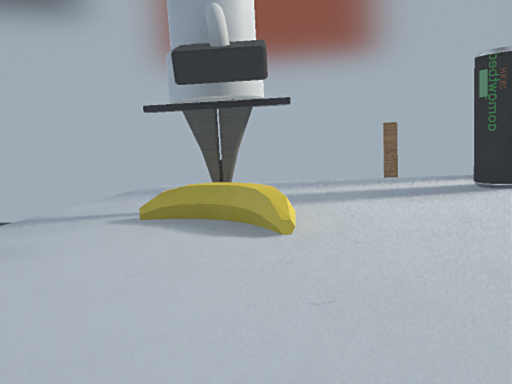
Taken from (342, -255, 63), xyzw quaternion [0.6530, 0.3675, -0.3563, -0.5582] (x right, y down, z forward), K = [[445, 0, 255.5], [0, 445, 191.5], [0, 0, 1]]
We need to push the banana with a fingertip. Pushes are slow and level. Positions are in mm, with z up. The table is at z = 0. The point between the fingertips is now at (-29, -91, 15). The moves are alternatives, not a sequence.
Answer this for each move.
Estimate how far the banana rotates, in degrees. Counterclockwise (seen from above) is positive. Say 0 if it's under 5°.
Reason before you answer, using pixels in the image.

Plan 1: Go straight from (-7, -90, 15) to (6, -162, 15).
Center of mass: (224, 203)
Path: (235, 193) to (158, 205)
Looking along the push, its line passes 29 mm right of the center of mass.
Pushing on the right turns it counterclockwise.
Answer: 37

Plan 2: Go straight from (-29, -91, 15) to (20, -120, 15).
Center of mass: (224, 203)
Path: (222, 192) to (215, 200)
Looking along the push, its line passes 7 mm right of the center of mass.
Pushing on the right turns it counterclockwise.
Answer: 13
